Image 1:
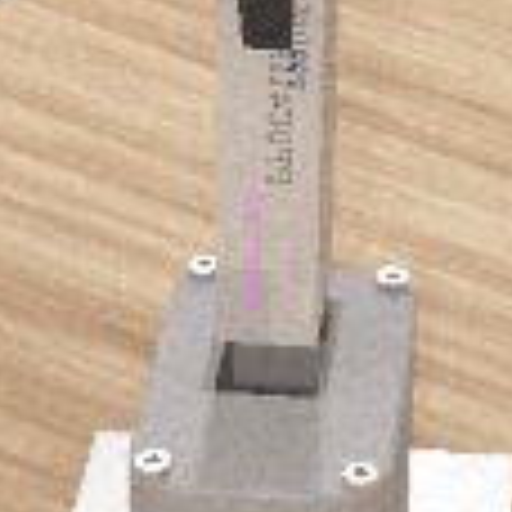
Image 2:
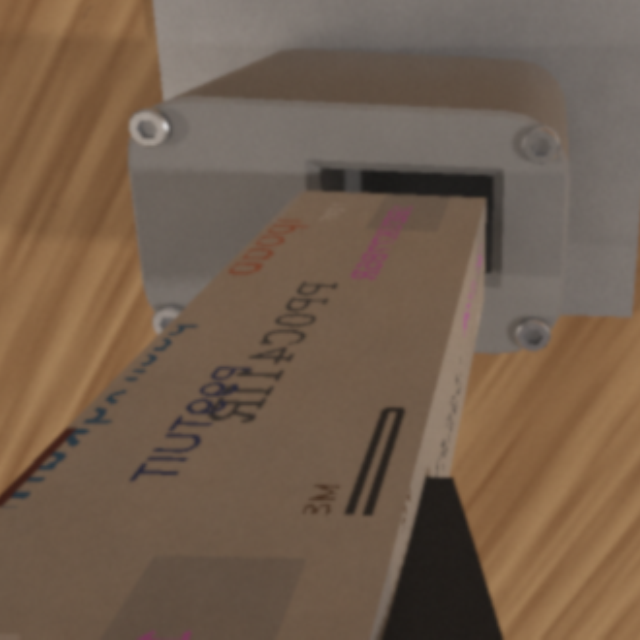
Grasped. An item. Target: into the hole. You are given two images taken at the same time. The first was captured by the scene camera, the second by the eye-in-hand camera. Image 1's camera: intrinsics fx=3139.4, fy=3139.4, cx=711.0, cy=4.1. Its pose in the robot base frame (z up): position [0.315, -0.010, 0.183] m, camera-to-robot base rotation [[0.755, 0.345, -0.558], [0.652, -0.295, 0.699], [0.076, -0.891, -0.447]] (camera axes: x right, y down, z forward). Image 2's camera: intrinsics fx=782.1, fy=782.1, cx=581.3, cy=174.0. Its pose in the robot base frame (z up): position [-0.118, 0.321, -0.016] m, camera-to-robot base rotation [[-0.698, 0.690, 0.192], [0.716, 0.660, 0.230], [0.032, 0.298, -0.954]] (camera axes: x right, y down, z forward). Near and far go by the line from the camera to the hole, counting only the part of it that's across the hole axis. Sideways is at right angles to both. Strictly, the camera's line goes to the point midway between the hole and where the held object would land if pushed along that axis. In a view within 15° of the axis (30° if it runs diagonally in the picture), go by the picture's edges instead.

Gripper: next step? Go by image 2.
It's lined up and straight, so push it straight in.
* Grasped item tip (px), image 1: (274, 300)
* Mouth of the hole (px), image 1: (274, 343)
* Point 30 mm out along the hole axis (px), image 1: (276, 208)
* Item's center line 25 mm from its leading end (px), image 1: (276, 187)
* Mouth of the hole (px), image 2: (405, 225)
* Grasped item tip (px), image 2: (394, 246)
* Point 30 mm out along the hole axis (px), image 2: (368, 300)
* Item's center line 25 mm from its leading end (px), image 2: (359, 315)
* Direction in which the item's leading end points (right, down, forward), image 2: [-0.03, -0.30, 0.95]
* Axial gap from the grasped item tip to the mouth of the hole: 9.7 mm
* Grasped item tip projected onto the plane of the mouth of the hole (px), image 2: (405, 225)
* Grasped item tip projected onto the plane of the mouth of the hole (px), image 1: (274, 343)
